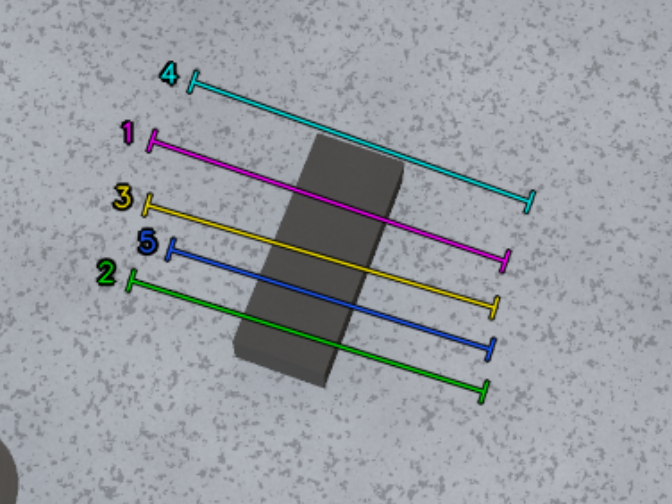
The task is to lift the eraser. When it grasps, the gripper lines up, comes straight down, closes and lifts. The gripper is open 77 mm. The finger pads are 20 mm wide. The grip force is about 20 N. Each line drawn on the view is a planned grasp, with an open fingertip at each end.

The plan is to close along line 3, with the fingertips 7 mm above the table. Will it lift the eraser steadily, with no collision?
Yes
